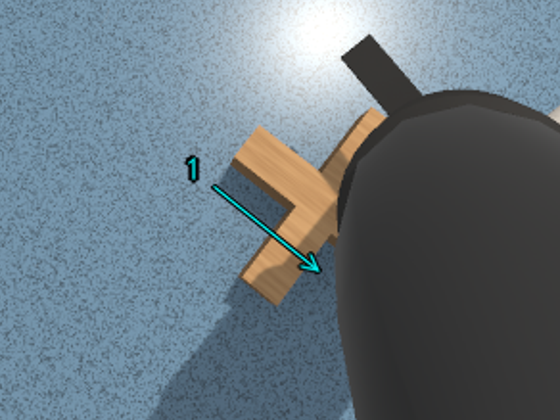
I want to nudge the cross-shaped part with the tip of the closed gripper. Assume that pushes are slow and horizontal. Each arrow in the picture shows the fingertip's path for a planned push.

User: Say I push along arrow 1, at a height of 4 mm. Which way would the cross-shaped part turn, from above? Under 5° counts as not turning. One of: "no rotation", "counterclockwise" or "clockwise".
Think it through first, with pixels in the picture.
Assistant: The push goes from (214, 186) to (317, 270).
In the picture, it goes mostly right.
The center of mass is at (320, 205). Projected to the push's height, it's at (316, 206).
The push's line passes below the center of mass.
Pushing right, below the center of mass, turns it counterclockwise.
Answer: counterclockwise
